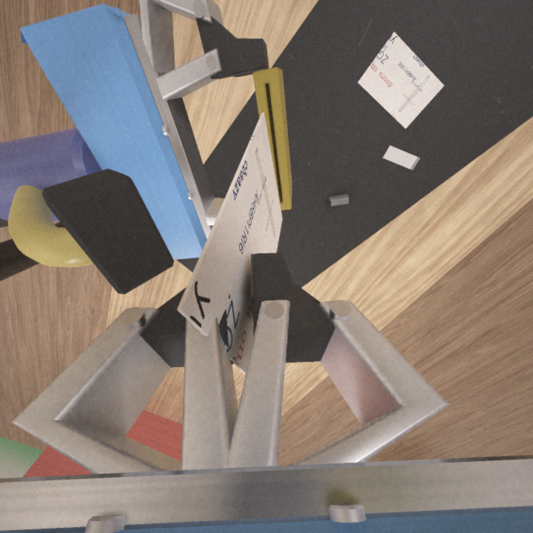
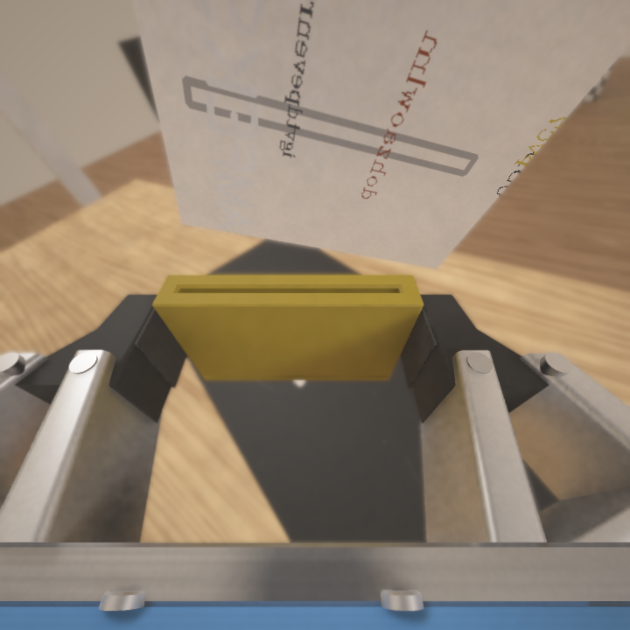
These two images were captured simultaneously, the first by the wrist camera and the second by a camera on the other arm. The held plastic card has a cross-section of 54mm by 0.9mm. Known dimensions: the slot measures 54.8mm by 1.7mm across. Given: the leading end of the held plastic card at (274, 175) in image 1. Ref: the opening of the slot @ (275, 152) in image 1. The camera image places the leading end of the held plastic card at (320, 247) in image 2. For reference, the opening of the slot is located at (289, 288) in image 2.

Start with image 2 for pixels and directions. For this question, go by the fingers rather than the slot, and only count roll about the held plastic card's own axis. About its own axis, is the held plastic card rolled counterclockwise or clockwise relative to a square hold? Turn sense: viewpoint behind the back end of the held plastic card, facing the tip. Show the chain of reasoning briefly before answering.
Across its tip, its midline runs from (190, 224) to (430, 267)
Square in the fingers, that would run from (198, 210) to (433, 282)
So it's rolled about 10° counterclockwise
Answer: Counterclockwise
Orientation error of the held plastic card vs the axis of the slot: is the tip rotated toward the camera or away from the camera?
Away
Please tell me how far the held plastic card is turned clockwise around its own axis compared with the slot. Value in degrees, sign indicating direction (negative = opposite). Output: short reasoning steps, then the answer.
Across its tip, its midline runs from (190, 224) to (430, 267)
Matched to the slot, that would run from (190, 224) to (430, 267)
So it's rolled about 0°
Answer: 0
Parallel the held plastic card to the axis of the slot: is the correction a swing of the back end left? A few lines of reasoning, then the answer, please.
Tip at (320, 247)
30 mm back along its center line: (379, 59)
If it were straight, that would be at (323, 45)
The difference has a component of 52.6 px right
At about 8.22 px/mm, that's 52.6 / 8.22 = 6.4 mm
Its back end leans asin(6.4 / 30) = 12° that way, so its tip points left
Answer: Yes
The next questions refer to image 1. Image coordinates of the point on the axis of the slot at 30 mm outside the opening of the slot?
(270, 170)
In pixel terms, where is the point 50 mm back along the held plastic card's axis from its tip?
(254, 253)
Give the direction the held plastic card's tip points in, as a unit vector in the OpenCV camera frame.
[0.16, -0.79, 0.59]
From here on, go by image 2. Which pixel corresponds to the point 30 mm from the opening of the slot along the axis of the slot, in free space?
(275, 155)
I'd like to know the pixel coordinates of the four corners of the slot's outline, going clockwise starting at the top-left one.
(181, 286), (397, 286), (398, 291), (179, 291)
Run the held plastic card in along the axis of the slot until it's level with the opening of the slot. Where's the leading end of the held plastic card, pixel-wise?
(319, 290)
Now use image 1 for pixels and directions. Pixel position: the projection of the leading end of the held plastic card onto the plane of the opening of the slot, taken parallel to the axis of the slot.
(275, 167)
